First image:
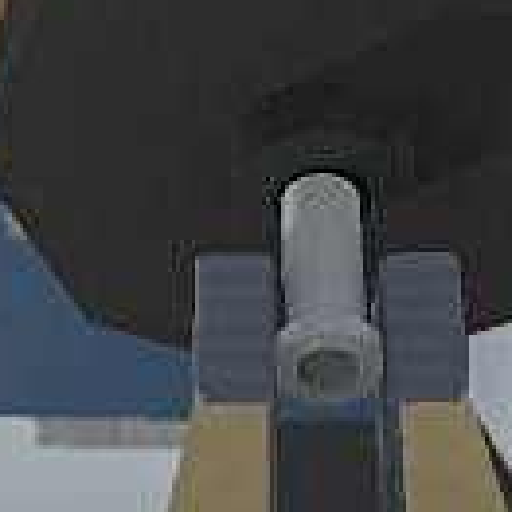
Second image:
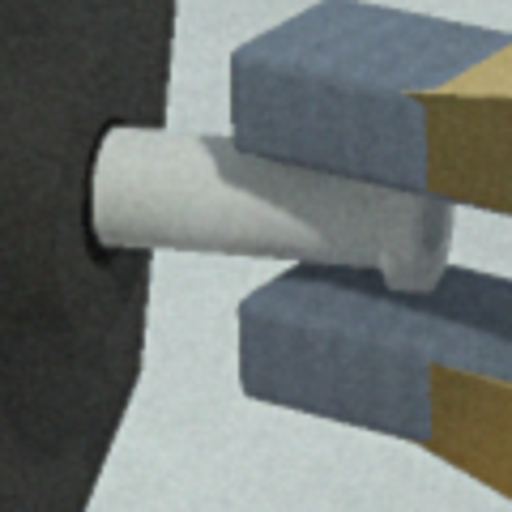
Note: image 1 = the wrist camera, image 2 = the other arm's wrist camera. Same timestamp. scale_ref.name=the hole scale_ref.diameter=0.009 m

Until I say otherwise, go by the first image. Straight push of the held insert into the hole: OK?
Yes. It's lined up and straight, so guide it straight in.
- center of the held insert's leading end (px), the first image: [320, 201]
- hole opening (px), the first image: [323, 202]
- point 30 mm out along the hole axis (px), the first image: [339, 472]
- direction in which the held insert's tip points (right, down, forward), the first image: [0.01, -0.61, 0.79]
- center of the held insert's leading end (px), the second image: [113, 186]
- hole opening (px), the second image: [109, 191]
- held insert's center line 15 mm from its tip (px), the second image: [357, 206]
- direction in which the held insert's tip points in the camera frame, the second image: [-0.98, -0.06, 0.19]
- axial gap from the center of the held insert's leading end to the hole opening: 0.2 mm
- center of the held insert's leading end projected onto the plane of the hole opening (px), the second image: [110, 185]
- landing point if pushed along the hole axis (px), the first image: [320, 200]
